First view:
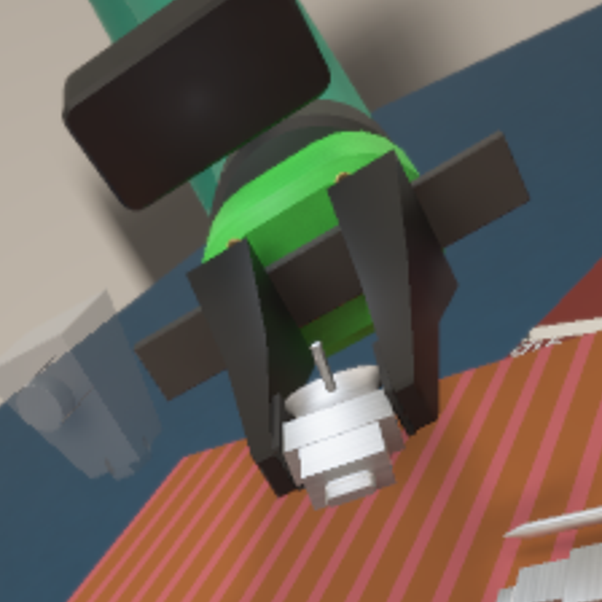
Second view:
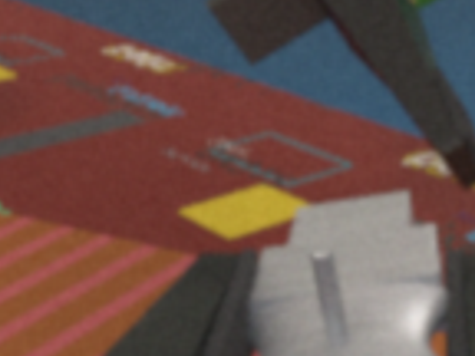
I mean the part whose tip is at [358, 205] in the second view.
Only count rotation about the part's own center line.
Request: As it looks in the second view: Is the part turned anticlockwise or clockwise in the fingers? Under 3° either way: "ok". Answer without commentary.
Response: Anticlockwise
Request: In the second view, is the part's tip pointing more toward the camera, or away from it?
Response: Away
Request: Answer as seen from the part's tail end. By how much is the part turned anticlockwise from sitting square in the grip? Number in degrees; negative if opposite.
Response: 9
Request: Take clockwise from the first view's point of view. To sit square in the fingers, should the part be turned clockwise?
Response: No
